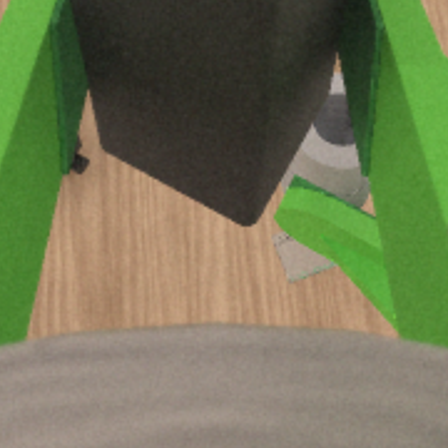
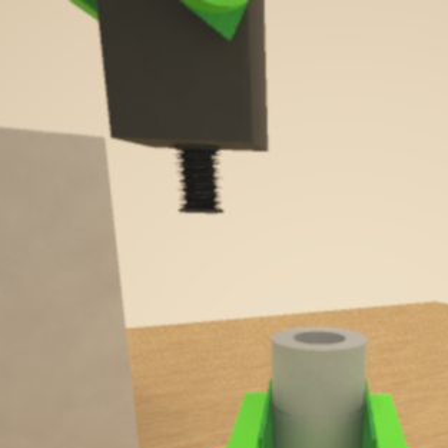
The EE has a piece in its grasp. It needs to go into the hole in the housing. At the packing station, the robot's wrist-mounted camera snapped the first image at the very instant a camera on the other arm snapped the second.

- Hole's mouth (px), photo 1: (341, 119)
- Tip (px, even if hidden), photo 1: (216, 149)
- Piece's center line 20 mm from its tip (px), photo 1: (217, 78)
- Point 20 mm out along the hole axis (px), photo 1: (357, 56)
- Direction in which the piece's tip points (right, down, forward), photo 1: [-0.05, 0.55, 0.83]
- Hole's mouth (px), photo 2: (319, 337)
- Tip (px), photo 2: (201, 212)
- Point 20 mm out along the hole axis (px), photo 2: (321, 211)
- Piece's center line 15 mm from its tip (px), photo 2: (195, 114)
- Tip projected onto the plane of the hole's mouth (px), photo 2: (208, 320)
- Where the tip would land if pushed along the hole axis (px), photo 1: (216, 201)
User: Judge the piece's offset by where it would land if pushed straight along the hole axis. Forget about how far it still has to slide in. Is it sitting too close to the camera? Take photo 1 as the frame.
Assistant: Yes
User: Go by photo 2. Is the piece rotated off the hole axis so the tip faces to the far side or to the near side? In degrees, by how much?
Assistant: 0°
